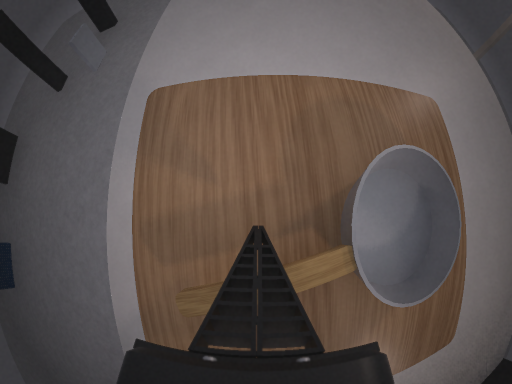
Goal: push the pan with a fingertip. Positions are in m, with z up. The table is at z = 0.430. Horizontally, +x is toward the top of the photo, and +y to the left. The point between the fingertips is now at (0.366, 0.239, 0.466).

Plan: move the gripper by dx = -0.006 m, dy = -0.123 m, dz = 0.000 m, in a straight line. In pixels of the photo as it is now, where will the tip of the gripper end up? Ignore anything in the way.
(396, 231)

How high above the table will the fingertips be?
0.036 m

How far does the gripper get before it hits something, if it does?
About 0.061 m

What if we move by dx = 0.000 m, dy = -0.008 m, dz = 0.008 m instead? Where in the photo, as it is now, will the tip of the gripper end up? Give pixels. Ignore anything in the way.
(269, 231)

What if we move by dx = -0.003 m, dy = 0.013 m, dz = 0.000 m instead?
(240, 236)

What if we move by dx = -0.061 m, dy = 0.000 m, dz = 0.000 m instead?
(258, 308)

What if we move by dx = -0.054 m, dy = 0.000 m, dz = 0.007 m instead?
(258, 304)

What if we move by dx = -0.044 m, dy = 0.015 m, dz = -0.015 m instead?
(240, 282)
